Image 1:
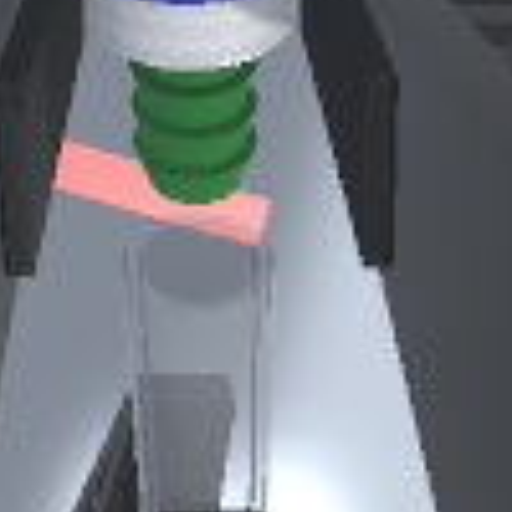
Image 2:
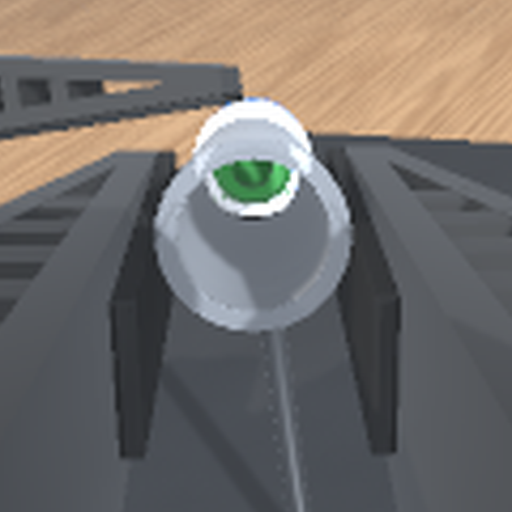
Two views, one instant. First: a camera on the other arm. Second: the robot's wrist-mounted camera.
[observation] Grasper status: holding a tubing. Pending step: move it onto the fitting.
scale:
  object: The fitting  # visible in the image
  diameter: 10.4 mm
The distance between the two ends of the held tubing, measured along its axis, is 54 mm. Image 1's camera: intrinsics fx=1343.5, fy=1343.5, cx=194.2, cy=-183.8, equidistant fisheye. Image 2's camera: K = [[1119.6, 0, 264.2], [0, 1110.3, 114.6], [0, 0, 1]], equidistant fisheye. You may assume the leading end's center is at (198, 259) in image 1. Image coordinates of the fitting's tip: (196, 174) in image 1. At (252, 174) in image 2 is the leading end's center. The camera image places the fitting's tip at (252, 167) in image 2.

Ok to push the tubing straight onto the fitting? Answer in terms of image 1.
Yes. It's lined up and straight, so push it straight on.
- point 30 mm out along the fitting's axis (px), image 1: (201, 402)
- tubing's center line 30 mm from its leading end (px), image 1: (203, 462)
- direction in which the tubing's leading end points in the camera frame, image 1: [-0.02, -0.91, -0.41]
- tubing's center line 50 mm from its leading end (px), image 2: (253, 229)
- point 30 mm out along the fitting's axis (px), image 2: (252, 190)
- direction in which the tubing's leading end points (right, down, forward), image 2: [-0.01, -0.03, 1.00]
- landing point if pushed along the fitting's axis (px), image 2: (252, 168)
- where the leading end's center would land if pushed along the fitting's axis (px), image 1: (196, 174)
